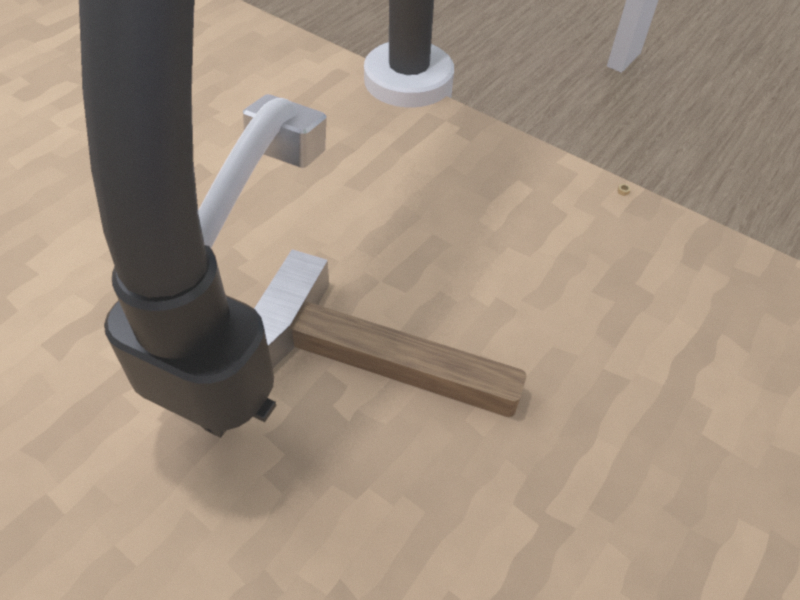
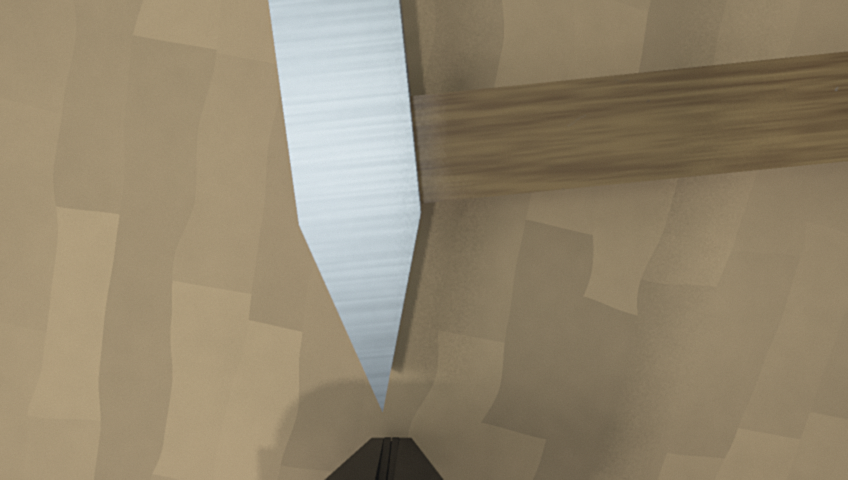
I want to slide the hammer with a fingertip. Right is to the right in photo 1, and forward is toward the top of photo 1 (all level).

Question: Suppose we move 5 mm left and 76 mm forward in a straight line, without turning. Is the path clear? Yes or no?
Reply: No
